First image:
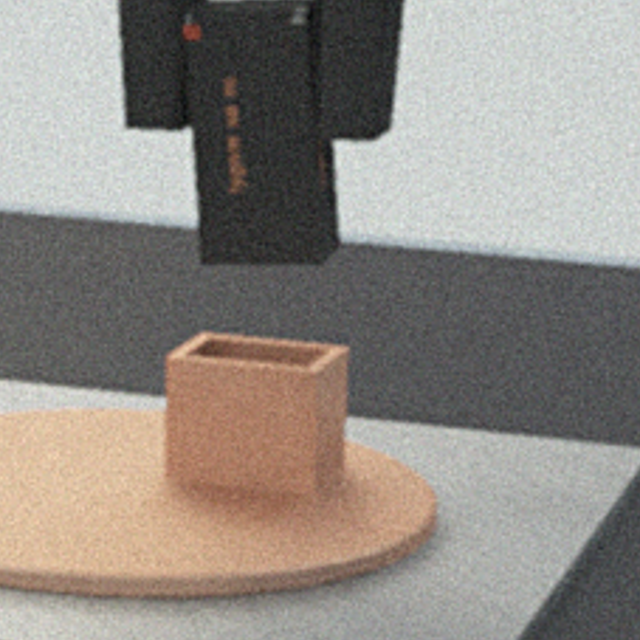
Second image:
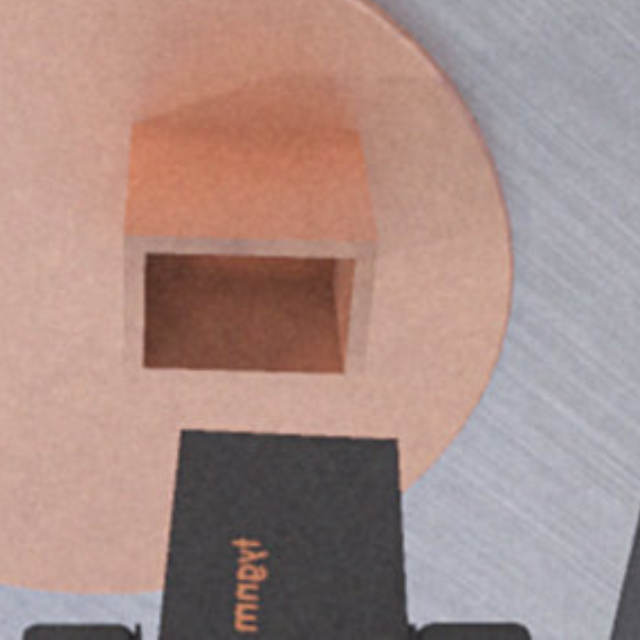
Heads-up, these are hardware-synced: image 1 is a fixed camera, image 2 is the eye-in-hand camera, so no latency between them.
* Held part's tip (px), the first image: (271, 255)
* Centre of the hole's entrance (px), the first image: (257, 352)
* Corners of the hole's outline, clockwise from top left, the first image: (182, 355), (210, 337), (332, 348), (307, 367)
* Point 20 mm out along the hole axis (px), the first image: (259, 243)
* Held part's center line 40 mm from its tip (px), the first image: (256, 33)
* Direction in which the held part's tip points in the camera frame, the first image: [0.10, 0.98, 0.17]
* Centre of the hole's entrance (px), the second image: (246, 314)
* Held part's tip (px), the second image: (287, 485)
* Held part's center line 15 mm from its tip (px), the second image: (284, 610)
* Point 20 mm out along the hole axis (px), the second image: (252, 444)
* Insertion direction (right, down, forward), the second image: [0.02, -0.48, 0.87]
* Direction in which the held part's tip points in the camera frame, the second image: [0.09, -0.53, 0.84]
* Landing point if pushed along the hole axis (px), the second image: (278, 358)
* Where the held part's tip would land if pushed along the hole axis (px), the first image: (268, 361)
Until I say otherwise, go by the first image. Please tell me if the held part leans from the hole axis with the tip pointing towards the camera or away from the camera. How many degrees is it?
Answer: Away, 2 degrees
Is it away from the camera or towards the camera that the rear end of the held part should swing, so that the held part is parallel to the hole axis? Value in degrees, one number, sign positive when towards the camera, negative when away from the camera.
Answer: -2
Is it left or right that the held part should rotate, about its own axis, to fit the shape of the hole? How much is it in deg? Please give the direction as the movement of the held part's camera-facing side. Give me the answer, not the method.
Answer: Left, 3 degrees
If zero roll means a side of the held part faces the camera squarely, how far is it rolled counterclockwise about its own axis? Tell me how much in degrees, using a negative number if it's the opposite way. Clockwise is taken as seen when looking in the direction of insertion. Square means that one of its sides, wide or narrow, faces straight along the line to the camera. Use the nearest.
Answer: -14
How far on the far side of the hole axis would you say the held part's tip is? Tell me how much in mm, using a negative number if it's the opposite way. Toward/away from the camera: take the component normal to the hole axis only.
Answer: -7.0
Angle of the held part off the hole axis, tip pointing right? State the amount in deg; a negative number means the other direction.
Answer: 5
